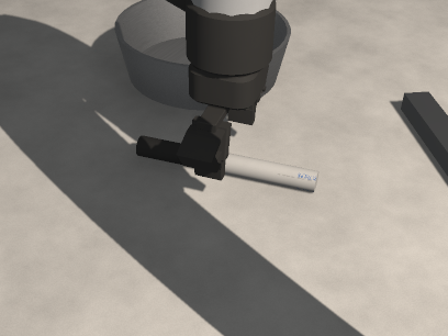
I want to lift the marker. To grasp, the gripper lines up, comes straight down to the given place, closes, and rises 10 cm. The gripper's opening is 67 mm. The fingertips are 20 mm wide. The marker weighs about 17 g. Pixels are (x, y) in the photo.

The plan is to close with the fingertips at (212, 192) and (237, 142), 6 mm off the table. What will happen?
It's held firmly, and lifts cleanly.
